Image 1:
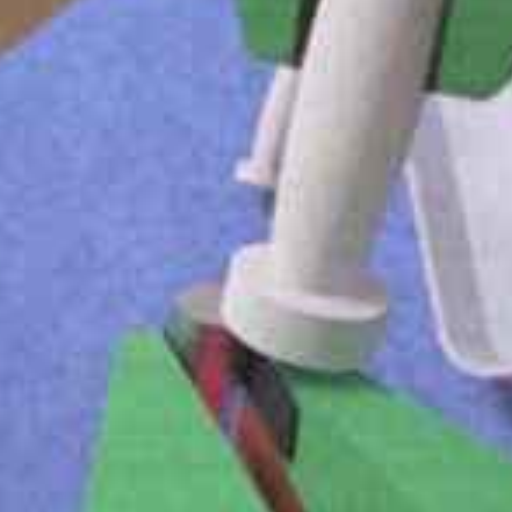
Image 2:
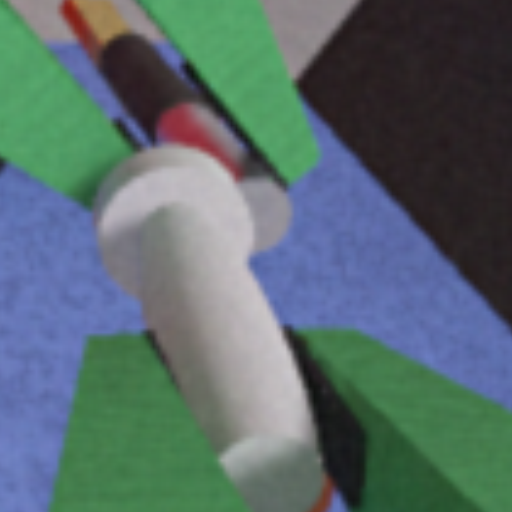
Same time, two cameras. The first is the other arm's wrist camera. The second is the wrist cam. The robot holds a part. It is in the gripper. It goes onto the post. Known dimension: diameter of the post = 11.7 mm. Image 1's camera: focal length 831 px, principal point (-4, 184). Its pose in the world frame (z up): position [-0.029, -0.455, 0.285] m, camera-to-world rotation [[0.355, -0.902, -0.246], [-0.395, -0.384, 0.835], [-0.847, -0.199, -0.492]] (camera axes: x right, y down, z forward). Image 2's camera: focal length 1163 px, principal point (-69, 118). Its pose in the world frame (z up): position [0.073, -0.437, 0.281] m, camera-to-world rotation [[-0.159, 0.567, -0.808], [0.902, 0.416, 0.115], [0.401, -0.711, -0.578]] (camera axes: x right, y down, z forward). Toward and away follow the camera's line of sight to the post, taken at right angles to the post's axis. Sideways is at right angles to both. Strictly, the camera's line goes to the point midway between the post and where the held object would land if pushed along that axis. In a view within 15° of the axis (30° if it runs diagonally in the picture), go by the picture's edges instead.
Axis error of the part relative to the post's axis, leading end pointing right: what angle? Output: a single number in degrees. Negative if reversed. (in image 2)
3
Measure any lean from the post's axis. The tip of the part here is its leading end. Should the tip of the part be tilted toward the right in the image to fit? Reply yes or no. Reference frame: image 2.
no
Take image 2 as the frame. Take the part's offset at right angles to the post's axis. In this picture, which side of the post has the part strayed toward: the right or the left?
It has strayed toward the left.
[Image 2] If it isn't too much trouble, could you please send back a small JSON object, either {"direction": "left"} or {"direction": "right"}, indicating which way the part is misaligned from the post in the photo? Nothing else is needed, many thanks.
{"direction": "left"}
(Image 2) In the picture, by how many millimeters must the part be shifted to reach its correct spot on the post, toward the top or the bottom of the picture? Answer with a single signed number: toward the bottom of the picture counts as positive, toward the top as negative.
+1.3 mm
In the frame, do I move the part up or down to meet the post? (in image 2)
down
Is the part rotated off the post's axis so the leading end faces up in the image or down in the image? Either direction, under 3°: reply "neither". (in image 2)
up
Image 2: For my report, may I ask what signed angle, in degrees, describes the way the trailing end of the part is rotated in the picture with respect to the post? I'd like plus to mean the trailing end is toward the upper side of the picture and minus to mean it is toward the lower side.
-4°
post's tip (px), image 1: (214, 304)
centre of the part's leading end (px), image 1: (297, 327)
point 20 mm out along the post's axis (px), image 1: (230, 184)
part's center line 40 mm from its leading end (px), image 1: (370, 51)
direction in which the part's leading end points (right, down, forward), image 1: [-0.09, 0.92, 0.37]
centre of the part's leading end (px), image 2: (166, 213)
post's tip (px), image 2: (252, 216)
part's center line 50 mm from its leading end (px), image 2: (241, 413)
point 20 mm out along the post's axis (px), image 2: (295, 270)
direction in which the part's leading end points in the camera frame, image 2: [0.03, -0.34, 0.94]
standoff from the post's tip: 2.1 mm
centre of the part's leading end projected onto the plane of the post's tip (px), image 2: (163, 208)
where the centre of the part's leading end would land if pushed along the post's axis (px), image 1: (295, 340)
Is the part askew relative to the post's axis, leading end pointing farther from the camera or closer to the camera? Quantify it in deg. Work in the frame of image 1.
closer, 3°
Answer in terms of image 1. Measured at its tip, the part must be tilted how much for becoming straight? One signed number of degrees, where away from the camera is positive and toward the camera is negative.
+3°
